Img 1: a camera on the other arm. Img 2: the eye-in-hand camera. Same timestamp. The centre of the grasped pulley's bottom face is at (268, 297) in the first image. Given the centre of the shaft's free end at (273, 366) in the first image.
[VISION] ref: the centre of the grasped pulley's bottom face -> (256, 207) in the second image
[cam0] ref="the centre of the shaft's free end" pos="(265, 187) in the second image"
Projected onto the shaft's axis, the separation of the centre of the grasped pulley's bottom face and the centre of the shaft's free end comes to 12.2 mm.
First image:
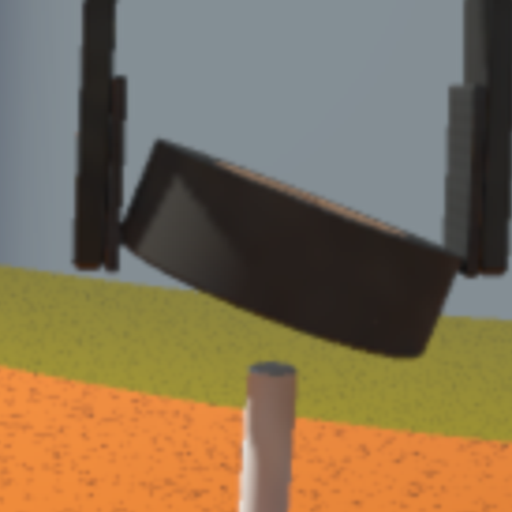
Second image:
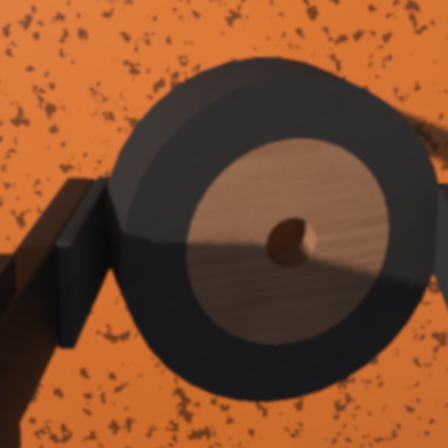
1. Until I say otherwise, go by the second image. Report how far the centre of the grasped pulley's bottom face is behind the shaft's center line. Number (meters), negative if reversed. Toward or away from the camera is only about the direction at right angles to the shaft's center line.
0.0000
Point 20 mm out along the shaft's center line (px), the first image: (278, 252)
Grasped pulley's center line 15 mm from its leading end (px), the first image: (302, 216)
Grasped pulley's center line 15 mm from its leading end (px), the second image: (284, 236)
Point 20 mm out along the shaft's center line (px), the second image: (263, 223)
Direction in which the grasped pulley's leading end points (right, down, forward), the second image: [-0.33, -0.18, 0.93]
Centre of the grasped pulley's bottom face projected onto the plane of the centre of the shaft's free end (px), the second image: (258, 187)
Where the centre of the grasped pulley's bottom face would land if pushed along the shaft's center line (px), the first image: (265, 366)
